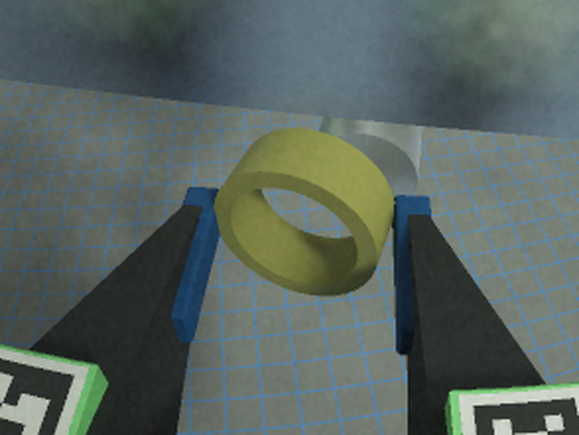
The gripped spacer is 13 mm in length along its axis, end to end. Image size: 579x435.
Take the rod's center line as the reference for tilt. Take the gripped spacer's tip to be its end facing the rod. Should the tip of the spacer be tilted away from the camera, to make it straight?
Yes

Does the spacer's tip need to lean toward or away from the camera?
It needs to lean away from the camera.

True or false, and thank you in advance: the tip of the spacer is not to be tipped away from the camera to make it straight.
False

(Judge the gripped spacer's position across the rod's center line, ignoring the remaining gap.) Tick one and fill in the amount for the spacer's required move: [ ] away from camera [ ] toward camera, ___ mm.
Toward camera, 2 mm

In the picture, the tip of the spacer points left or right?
right

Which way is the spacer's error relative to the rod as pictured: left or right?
Left
